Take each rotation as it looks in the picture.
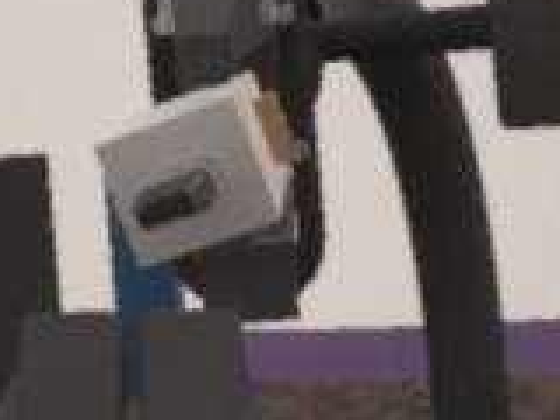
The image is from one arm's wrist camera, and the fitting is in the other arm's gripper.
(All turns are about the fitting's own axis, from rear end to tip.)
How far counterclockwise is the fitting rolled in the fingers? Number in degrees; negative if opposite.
15
